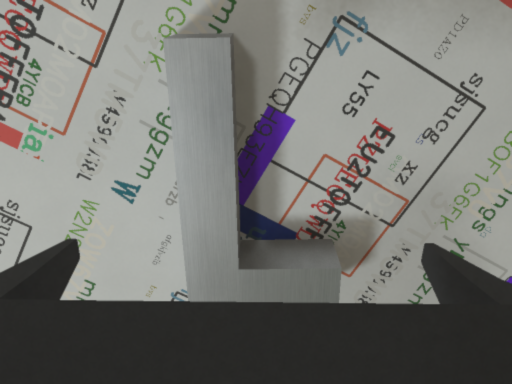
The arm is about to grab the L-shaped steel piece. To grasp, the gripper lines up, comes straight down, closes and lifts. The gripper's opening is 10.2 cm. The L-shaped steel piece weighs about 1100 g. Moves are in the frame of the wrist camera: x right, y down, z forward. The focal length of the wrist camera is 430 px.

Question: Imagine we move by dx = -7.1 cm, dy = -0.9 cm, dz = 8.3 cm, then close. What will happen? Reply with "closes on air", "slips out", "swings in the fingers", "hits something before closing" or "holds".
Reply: hits something before closing

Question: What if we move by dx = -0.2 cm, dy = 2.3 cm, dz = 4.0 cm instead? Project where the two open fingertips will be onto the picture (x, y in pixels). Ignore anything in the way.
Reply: (115, 293) and (377, 295)
